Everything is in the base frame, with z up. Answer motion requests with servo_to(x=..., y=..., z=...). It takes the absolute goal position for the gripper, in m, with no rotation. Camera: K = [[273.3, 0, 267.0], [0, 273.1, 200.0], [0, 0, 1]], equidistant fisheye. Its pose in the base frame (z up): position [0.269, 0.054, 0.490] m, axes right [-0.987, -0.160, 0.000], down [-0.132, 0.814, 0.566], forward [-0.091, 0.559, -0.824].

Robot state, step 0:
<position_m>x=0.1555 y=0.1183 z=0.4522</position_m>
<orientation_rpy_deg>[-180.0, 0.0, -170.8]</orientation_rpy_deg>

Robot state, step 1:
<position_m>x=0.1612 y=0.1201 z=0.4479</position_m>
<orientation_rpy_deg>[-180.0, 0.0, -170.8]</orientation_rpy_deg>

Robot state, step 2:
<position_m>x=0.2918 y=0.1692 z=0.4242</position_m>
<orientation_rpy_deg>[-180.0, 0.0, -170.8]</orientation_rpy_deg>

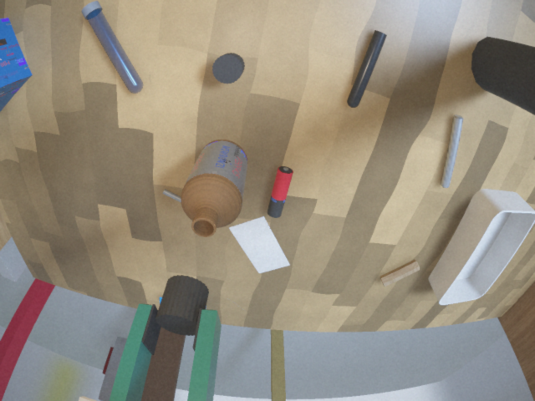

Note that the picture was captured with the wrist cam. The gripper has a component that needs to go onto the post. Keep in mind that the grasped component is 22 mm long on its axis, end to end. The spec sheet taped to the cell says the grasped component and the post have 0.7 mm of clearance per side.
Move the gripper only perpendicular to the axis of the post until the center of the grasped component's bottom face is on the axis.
servo_to(x=0.2918, y=0.1692, z=0.4242)
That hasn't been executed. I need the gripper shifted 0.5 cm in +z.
servo_to(x=0.2918, y=0.1692, z=0.4292)
